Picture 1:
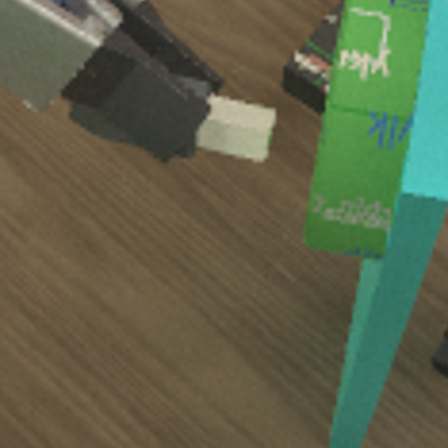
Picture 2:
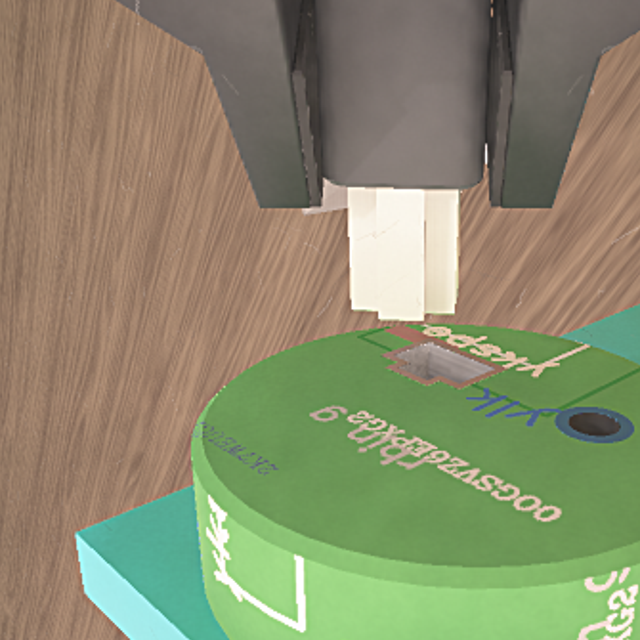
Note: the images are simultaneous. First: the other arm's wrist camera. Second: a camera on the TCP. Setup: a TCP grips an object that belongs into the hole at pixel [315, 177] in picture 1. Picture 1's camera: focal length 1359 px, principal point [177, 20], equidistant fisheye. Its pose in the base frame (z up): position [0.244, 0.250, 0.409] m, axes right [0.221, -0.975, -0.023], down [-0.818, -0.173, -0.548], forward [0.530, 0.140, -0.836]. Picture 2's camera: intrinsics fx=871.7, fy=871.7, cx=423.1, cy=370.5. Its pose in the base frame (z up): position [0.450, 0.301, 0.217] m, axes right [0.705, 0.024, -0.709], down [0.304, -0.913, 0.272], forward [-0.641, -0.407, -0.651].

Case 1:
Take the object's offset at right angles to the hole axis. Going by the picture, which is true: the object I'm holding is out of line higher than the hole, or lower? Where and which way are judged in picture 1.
higher
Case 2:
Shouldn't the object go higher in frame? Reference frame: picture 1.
No
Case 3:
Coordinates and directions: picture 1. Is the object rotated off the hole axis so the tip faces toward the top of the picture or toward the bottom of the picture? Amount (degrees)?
3.1° down
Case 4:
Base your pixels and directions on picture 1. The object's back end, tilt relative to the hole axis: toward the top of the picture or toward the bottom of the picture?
Up
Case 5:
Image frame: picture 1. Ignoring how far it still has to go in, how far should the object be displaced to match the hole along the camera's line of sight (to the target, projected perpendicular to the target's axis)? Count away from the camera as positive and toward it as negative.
+7.1 mm
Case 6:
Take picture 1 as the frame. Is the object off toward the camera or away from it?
toward
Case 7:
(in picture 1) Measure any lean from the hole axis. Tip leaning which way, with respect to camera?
Away from the camera.
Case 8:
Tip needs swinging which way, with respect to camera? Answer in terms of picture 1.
Toward the camera.
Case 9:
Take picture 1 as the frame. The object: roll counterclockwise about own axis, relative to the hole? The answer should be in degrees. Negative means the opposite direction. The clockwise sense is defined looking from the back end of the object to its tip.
40.2
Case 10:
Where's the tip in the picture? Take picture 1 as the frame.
[270, 138]
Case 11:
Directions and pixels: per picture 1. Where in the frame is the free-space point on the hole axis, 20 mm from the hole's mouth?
[226, 160]
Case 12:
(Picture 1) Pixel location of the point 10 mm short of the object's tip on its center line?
[225, 127]
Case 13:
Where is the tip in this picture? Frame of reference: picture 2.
[405, 301]
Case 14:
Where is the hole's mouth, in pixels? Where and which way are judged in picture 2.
[443, 362]
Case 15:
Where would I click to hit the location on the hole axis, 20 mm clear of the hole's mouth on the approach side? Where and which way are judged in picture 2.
[449, 208]
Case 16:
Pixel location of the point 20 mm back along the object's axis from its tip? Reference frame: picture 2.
[406, 124]
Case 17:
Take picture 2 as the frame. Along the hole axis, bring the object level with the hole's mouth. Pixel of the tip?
[404, 388]
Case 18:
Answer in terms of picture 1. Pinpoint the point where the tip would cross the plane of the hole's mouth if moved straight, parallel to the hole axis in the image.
[320, 147]
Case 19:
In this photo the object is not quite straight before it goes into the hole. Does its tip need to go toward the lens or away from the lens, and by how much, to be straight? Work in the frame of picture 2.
Toward the lens, 3.5°
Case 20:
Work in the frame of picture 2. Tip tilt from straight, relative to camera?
3.5° away from the camera.
